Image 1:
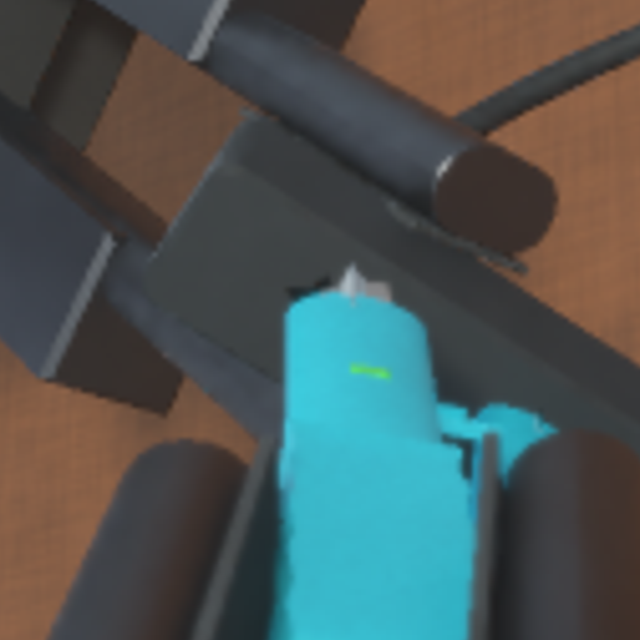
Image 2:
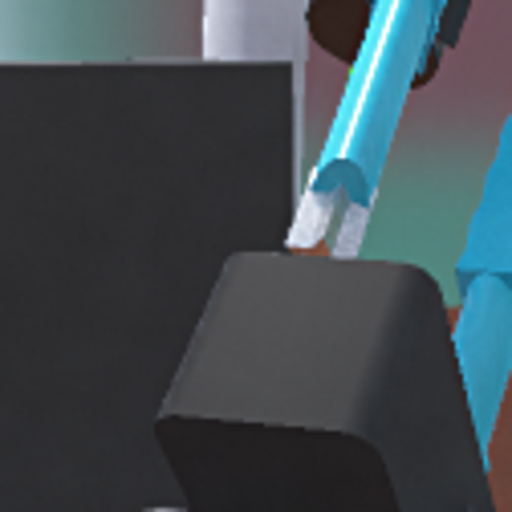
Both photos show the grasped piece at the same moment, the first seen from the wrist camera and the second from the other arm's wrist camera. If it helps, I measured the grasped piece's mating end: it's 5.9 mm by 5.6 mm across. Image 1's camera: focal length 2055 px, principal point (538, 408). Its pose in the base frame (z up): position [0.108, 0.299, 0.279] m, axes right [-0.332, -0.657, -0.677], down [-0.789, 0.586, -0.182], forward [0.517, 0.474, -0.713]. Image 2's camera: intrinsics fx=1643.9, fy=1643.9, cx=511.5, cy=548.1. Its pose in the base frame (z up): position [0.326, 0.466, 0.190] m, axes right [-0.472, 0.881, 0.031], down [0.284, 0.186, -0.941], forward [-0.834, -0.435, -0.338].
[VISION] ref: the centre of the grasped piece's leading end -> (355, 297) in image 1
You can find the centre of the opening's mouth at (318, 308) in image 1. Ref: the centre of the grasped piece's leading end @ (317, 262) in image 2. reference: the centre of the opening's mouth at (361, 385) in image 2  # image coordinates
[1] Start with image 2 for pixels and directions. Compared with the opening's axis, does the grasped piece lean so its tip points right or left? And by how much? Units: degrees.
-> right, 2°
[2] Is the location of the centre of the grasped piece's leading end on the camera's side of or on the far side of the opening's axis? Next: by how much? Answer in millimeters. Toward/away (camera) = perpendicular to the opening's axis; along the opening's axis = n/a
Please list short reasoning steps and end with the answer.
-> Image 2: tip at (317, 262), opening at (361, 385)
Image 1: tip at (355, 297), opening at (318, 308)
Let g be the gap along the axis, d the offset away from image 2's camera, and s the offset to the right in image 2
s ≈ -6.8 mm
In image 2 it looks 8.4 mm out along the axis: 0.81 g - 0.59 d - 0.02 s = 8.4
In image 1 it looks 2.7 mm across the axis (right is positive): 0.98 d + 0.19 s = 2.7
Solving: g = 13.2 mm, d = 4.1 mm
=> far side, 4.1 mm
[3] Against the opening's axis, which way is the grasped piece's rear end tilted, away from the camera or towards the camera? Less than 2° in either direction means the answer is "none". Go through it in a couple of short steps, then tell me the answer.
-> Tip at (317, 262)
30 mm back along its center line: (389, 56)
If it were straight, that would be at (410, 32)
The difference has a component of 28.5 px away from the camera
At about 8.03 px/mm, that's 28.5 / 8.03 = 3.5 mm
Its rear end leans asin(3.5 / 30) = 7° that way, so its tip points towards the camera
=> away
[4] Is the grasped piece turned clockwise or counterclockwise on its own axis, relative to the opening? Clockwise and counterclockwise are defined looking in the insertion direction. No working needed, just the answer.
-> counterclockwise
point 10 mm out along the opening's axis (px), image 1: (305, 349)
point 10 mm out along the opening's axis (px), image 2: (395, 292)
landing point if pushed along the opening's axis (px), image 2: (270, 381)
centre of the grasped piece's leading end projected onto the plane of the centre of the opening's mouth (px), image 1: (369, 246)
